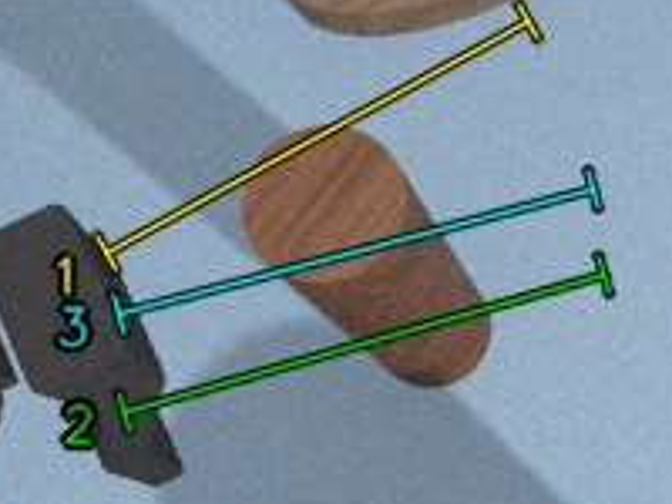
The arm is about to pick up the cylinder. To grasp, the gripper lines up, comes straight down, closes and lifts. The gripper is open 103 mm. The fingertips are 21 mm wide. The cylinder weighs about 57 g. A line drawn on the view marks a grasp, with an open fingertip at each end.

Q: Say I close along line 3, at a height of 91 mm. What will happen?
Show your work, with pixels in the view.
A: Open fingertips: [118, 314] and [593, 189]
Way in: clear.
The fingers overlap it by 27 mm from their tips.
Width at the pads: 31 mm
Once gripped, the pads press on it head-on.
Weight: about 57 g
Center of mass: [386, 276], 3 mm horizontally from the middle of where it's gripped
The pads can hold that.
Answer: It's held firmly, and lifts cleanly.
